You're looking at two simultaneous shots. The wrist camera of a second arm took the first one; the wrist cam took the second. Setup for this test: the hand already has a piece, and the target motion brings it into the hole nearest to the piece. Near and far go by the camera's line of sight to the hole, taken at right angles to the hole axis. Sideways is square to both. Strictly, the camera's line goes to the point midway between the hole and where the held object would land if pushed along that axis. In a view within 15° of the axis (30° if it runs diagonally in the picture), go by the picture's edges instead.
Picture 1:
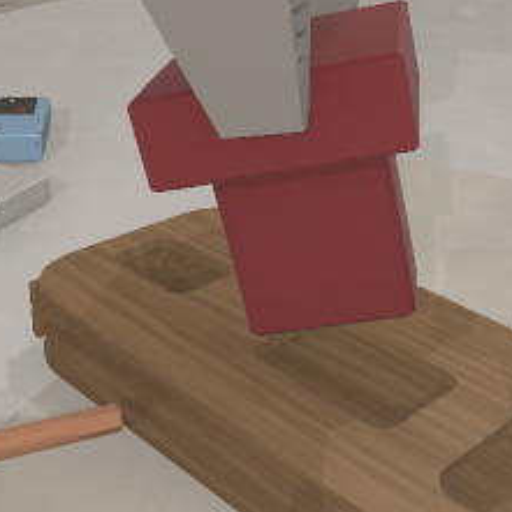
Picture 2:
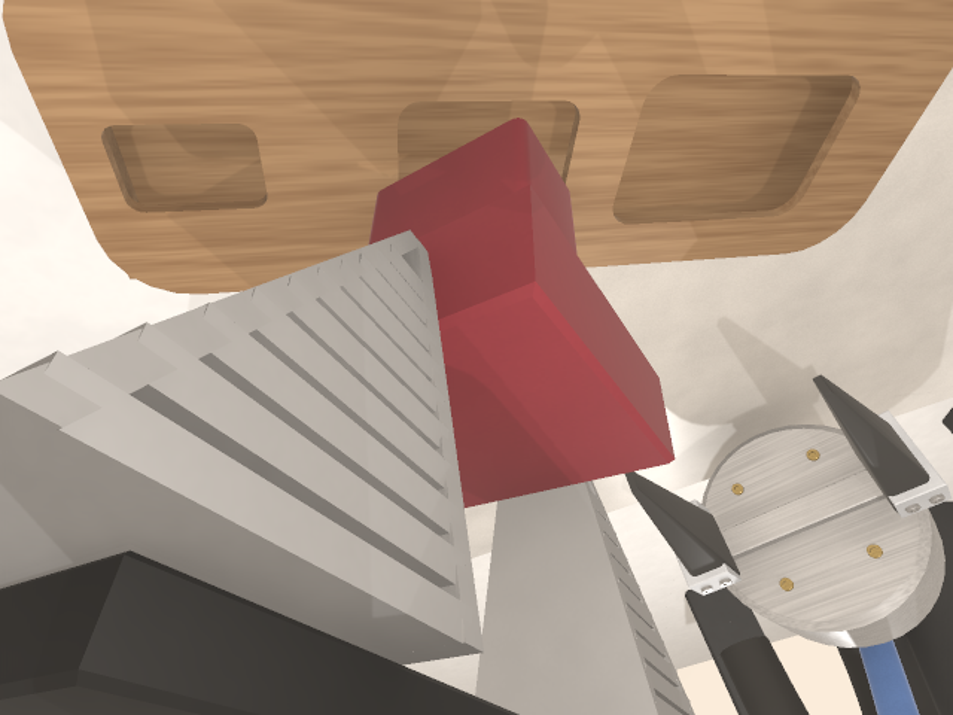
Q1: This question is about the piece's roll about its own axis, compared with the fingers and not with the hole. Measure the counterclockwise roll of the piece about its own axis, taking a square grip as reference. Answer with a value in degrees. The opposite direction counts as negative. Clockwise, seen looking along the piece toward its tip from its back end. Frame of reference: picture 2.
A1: +3

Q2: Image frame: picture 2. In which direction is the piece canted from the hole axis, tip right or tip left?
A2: right

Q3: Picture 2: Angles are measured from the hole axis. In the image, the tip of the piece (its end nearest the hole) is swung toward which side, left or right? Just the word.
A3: right

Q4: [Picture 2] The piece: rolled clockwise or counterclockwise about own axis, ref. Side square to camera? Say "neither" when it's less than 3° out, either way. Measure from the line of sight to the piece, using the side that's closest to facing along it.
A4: counterclockwise

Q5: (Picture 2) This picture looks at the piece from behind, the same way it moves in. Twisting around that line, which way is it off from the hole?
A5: Counterclockwise.

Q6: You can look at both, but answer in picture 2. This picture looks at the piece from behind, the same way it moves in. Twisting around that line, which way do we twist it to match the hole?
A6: Clockwise.

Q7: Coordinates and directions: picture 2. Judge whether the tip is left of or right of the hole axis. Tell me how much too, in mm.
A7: 6 mm left

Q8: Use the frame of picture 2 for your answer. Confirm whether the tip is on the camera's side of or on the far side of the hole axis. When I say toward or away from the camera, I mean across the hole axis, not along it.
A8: camera's side

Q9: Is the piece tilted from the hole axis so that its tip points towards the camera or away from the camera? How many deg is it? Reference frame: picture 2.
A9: 2° towards

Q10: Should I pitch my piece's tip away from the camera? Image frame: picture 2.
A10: Yes.
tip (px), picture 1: (336, 303)
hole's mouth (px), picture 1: (353, 365)
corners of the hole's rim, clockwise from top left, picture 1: (244, 350), (328, 309), (465, 380), (384, 434)
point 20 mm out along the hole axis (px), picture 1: (359, 286)
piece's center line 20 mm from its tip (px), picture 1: (318, 221)
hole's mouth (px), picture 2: (487, 161)
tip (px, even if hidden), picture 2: (473, 192)
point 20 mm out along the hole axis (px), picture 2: (509, 210)
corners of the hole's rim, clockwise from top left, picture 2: (397, 101), (584, 100), (559, 209), (398, 217)
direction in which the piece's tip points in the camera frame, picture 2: [0.02, -0.81, 0.58]
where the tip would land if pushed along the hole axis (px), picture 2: (460, 161)
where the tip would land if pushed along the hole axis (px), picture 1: (333, 353)

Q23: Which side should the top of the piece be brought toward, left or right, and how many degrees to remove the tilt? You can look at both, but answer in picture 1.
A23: Right, 15°

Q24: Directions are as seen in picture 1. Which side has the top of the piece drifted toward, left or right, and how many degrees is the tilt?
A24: Left, 15°
